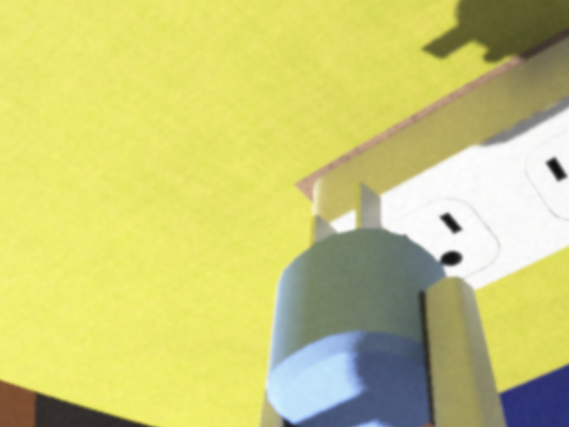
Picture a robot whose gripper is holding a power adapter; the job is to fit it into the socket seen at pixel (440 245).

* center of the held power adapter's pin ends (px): (363, 219)
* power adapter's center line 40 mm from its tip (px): (363, 376)
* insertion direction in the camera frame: [-0.03, -0.68, 0.73]
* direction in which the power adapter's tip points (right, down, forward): [-0.01, -0.68, 0.73]
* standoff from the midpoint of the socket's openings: 19.4 mm
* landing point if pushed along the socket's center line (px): (361, 163)
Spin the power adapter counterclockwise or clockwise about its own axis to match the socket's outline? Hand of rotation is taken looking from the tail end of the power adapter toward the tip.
clockwise
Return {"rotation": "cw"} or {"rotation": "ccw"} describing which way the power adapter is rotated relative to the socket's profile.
{"rotation": "ccw"}
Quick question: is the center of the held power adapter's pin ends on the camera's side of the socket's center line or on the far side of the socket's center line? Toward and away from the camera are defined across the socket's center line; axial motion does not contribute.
camera's side
